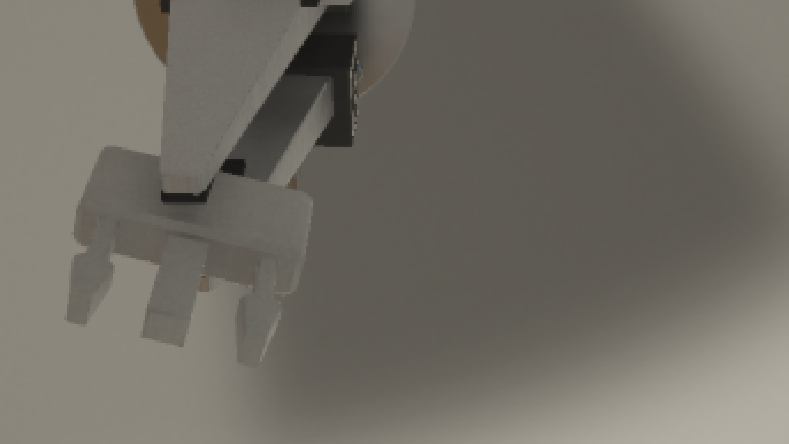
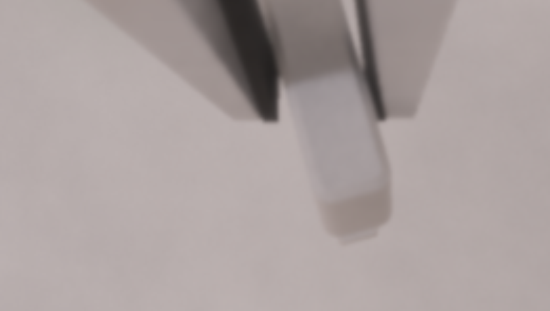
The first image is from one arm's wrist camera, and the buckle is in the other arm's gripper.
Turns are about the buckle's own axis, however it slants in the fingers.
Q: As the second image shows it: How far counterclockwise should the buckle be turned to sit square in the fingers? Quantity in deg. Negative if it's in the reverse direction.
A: -16
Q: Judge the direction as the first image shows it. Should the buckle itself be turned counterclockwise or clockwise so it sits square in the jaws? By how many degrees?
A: 16° counterclockwise
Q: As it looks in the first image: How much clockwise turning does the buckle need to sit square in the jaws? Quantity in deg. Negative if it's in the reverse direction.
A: -16
